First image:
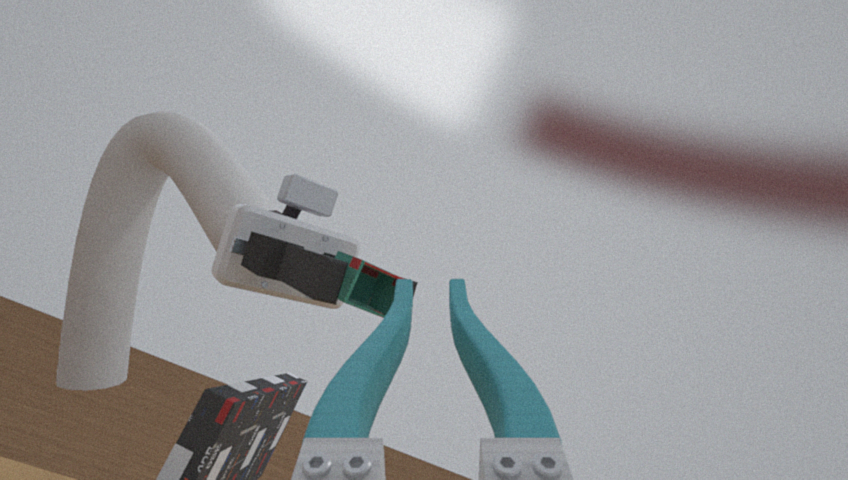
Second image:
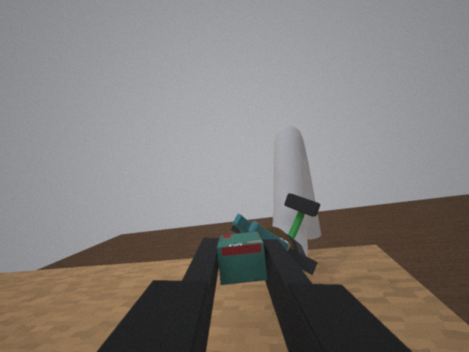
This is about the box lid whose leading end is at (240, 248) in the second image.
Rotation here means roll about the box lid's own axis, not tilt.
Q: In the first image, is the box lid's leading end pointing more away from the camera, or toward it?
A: toward
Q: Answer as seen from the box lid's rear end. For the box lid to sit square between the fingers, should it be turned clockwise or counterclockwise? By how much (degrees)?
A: clockwise, 7 deg
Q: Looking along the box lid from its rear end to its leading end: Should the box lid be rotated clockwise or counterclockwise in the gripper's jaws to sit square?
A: clockwise
